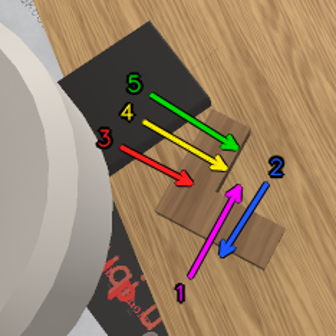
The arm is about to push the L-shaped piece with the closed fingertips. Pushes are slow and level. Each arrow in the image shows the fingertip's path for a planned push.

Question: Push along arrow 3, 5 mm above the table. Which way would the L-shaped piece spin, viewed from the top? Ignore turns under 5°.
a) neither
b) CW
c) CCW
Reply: a
